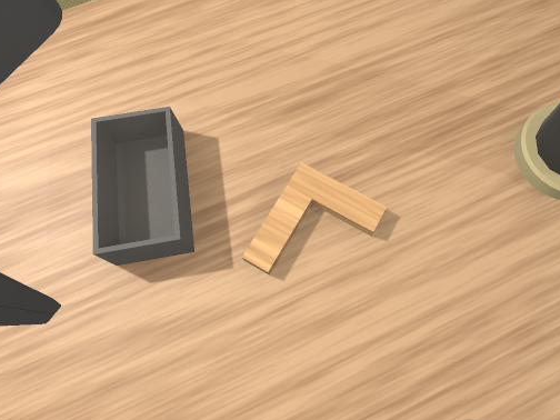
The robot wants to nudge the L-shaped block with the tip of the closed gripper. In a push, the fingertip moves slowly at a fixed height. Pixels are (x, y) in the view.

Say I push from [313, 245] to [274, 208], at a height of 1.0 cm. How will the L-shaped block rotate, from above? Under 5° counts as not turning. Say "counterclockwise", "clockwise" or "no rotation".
clockwise
